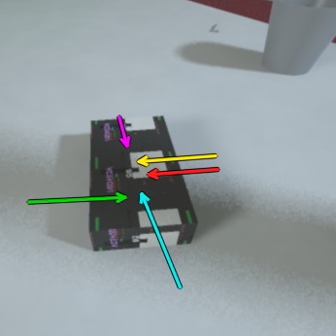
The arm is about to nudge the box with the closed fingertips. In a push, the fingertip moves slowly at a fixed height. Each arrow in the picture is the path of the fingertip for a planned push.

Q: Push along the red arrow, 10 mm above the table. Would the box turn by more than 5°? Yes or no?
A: No
